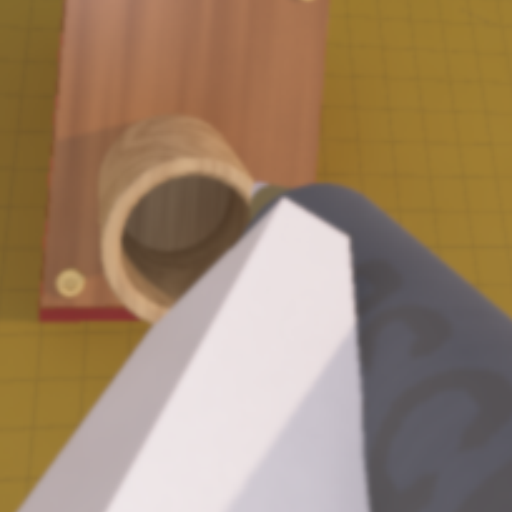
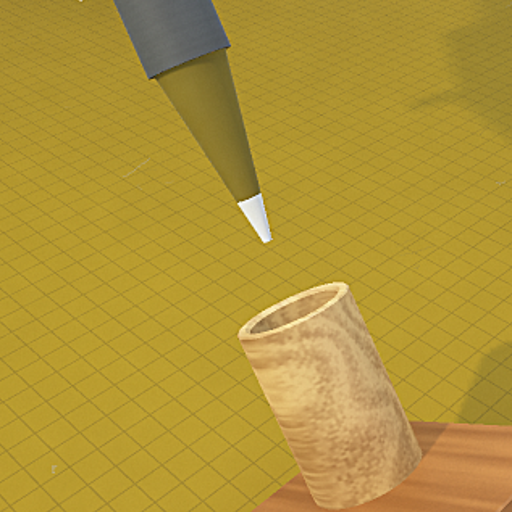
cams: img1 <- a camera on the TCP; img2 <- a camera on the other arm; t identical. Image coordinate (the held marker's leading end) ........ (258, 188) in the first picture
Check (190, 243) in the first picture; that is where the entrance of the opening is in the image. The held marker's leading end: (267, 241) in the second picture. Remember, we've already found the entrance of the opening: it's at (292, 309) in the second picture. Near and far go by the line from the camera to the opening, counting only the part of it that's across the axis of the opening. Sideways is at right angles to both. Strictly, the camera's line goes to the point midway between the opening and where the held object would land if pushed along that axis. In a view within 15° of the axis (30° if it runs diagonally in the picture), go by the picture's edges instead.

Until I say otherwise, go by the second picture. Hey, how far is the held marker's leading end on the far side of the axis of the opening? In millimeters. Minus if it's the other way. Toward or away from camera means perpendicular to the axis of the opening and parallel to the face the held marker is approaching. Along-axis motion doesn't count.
-15.2
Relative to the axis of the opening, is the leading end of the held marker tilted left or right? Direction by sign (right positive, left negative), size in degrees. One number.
-1
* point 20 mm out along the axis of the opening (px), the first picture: (203, 283)
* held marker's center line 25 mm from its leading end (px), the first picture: (290, 231)
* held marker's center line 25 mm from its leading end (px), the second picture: (220, 133)
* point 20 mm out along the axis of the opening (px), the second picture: (257, 231)
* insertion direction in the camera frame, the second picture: [0.39, 0.91, 0.14]
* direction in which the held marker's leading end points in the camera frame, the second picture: [0.38, 0.91, 0.15]
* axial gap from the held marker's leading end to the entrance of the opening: 19.1 mm
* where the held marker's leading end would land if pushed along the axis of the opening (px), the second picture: (304, 320)
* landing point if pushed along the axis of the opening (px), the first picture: (239, 161)
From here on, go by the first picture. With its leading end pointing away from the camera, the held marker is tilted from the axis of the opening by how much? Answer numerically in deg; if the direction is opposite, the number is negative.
1
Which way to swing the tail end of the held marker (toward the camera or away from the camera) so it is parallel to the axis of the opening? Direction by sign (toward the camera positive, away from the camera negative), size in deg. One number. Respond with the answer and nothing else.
-1
